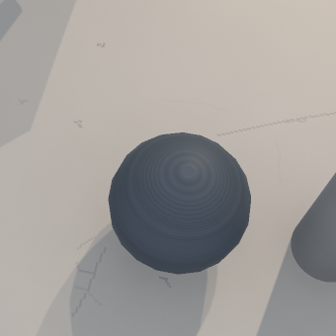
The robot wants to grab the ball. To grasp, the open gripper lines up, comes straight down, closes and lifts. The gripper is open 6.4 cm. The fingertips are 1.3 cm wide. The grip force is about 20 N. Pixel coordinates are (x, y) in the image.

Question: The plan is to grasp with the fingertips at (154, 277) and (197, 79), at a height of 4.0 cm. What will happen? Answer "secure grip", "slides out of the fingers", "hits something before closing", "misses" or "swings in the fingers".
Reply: slides out of the fingers
